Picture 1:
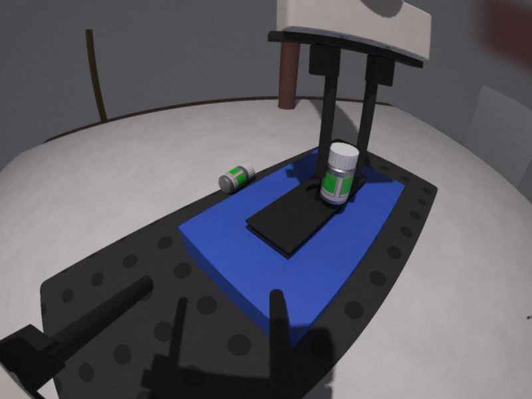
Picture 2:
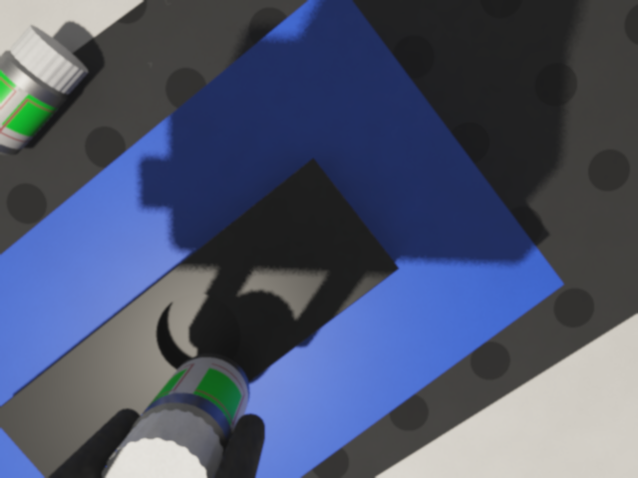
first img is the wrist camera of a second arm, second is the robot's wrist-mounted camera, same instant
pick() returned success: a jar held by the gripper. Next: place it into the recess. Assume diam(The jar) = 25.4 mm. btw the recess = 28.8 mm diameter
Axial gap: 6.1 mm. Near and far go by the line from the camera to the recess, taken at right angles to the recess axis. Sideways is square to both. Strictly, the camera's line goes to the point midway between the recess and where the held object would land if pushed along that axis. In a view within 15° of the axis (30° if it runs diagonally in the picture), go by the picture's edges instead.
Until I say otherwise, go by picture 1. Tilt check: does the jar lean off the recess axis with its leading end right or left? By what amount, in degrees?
0°

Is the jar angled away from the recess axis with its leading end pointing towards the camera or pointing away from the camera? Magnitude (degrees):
0°

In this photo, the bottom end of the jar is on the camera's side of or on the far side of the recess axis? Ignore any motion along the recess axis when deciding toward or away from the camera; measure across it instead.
camera's side
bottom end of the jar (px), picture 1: [333, 196]
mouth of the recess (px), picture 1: [320, 192]
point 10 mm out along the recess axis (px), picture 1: [322, 183]
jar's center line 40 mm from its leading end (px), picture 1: [342, 157]
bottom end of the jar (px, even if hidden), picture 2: [212, 388]
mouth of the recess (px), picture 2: [198, 335]
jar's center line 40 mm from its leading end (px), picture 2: [168, 467]
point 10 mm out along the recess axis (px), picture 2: [189, 346]
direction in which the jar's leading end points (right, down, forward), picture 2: [0.02, -0.10, 1.00]
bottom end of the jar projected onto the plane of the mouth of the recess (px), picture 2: [216, 380]
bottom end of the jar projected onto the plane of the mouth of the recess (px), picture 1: [331, 202]
